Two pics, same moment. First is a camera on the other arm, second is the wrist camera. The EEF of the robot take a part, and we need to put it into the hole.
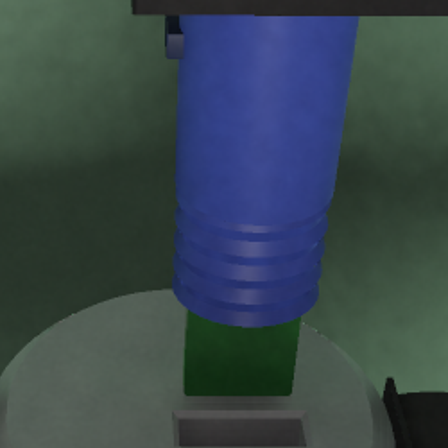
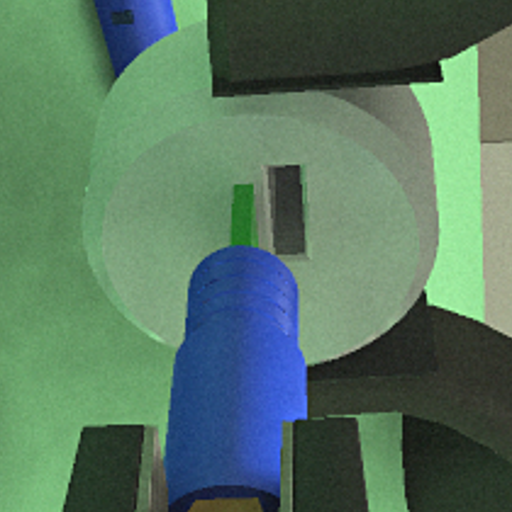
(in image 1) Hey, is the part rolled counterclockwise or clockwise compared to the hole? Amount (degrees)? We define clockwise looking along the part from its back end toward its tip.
0 degrees
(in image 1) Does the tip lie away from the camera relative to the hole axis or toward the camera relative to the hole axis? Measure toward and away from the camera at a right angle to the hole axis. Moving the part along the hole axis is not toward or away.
away
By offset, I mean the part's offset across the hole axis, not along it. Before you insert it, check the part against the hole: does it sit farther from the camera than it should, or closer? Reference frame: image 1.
Farther
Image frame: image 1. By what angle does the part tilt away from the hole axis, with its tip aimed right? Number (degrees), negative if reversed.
0
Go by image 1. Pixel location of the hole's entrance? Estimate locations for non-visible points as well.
(241, 428)
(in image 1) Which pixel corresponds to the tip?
(236, 388)
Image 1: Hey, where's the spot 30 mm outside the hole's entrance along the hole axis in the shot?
(266, 153)
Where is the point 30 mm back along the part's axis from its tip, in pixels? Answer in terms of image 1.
(259, 116)
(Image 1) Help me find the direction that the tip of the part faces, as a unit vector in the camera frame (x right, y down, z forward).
[0.00, 0.84, 0.55]
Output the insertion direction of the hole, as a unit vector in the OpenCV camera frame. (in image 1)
[0.00, 0.84, 0.55]
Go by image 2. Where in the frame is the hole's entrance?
(286, 214)
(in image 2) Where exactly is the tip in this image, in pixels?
(247, 221)
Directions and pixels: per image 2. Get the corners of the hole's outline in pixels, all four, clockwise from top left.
(266, 169), (300, 168), (306, 256), (274, 258)
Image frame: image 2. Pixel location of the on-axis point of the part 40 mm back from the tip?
(234, 492)
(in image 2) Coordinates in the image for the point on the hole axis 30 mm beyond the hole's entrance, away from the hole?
(283, 406)
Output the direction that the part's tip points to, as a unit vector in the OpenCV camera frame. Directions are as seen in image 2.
[-0.01, -0.73, 0.68]
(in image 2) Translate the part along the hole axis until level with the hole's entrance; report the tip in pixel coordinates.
(247, 216)
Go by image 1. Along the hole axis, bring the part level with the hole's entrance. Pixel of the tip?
(235, 395)
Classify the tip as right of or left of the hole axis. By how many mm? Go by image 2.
left, 4 mm
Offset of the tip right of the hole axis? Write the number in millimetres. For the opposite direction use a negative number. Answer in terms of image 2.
-4
